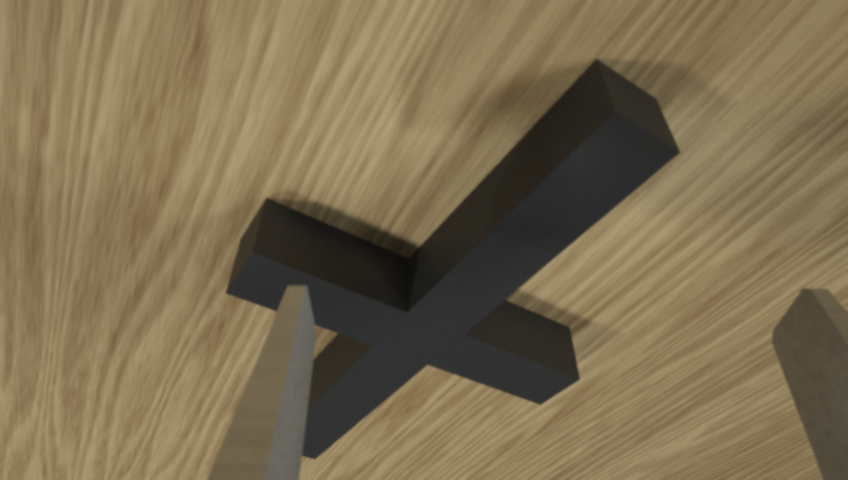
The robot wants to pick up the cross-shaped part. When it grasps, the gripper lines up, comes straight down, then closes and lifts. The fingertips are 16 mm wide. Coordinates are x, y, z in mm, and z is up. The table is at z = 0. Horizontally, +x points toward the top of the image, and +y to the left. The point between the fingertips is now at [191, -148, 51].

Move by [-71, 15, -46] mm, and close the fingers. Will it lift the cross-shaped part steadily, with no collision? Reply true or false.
true

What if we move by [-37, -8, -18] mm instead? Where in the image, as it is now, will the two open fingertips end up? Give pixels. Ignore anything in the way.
[374, 341] and [726, 343]

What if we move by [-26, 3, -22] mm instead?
[324, 301] and [689, 302]

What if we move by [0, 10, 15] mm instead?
[237, 381] and [761, 384]

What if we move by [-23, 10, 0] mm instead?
[276, 376] and [690, 378]
